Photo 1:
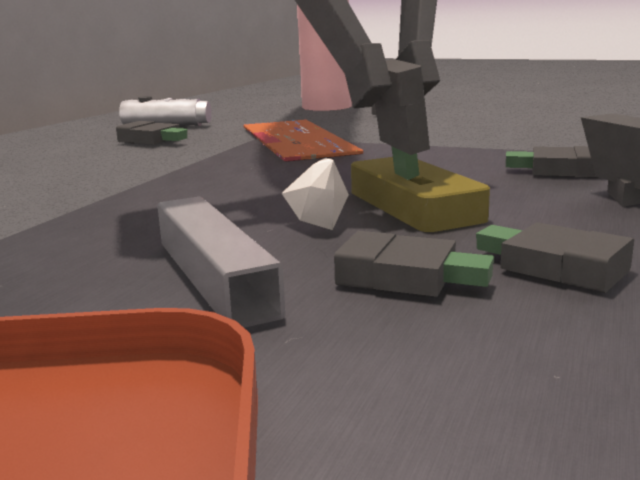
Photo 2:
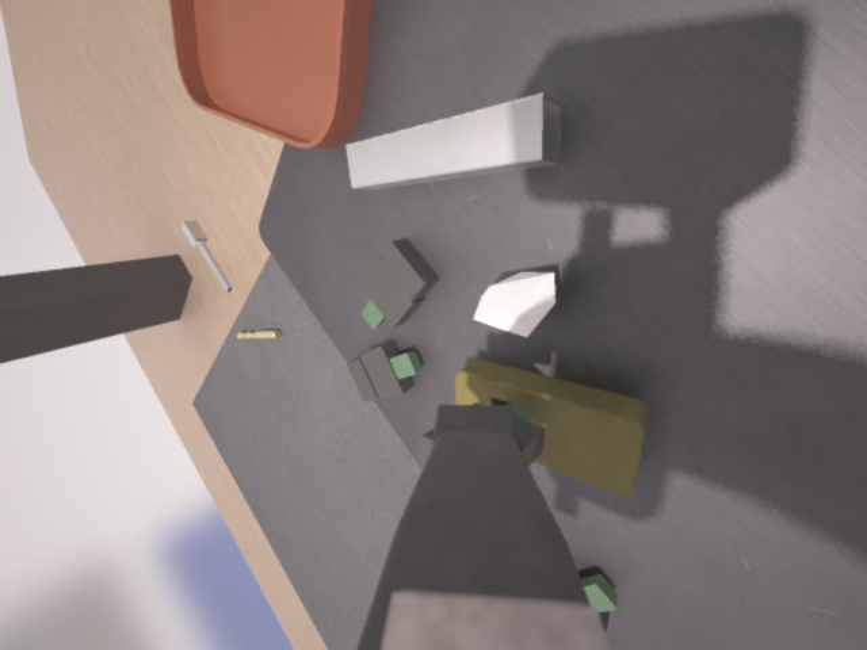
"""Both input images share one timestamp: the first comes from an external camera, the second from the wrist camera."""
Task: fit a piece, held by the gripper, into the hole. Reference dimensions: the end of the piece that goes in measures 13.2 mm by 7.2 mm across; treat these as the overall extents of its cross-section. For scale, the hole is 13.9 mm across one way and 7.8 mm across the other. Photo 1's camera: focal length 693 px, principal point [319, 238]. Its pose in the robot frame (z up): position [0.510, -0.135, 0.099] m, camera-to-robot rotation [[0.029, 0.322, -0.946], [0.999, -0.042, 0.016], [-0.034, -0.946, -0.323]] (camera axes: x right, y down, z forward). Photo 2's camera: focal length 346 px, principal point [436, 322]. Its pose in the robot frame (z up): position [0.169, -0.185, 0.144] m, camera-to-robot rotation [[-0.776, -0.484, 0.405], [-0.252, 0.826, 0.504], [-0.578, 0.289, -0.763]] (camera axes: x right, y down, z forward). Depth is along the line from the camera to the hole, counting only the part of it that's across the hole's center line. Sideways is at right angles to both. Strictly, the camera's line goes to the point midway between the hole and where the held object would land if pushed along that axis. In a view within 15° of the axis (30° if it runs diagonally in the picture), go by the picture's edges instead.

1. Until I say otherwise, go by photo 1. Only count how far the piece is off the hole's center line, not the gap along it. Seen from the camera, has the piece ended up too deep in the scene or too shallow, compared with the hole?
Too deep
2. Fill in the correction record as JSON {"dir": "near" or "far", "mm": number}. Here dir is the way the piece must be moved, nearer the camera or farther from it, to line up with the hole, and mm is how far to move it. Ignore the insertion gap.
{"dir": "near", "mm": 7}
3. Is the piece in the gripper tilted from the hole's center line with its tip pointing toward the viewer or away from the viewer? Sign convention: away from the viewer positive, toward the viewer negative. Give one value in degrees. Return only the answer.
7
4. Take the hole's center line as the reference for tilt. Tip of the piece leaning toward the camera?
No
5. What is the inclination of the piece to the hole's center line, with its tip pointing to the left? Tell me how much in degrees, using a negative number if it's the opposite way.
-7
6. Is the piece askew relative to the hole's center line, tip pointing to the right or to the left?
right
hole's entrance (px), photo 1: [420, 180]
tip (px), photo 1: [407, 174]
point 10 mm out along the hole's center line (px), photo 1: [420, 159]
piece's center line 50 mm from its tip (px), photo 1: [395, 73]
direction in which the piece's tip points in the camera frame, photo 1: [0.16, 0.89, 0.42]
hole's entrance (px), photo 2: [504, 409]
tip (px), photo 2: [523, 413]
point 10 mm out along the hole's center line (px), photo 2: [494, 420]
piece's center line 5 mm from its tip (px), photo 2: [518, 417]
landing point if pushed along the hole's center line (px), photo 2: [523, 412]
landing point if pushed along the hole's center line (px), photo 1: [407, 176]
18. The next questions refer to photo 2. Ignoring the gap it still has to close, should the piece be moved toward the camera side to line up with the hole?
No
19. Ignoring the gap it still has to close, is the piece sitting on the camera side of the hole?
Yes
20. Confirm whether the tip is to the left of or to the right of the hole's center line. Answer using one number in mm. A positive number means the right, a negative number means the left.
7
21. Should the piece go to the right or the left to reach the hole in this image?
The left
